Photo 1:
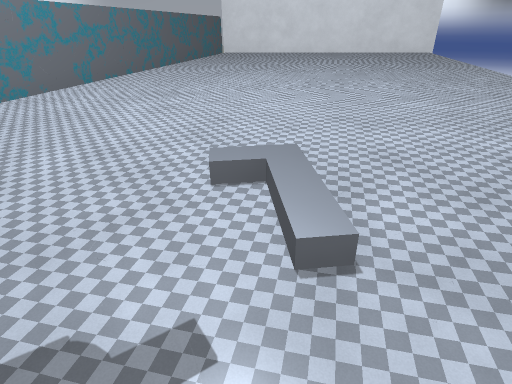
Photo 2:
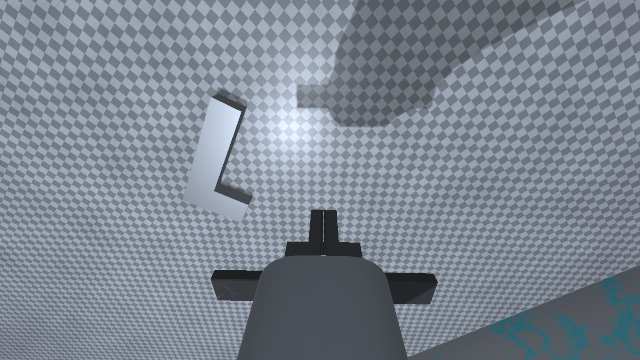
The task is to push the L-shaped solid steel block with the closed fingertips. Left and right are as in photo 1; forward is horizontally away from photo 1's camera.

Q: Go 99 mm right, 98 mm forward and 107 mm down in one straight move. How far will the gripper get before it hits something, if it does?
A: About 161 mm
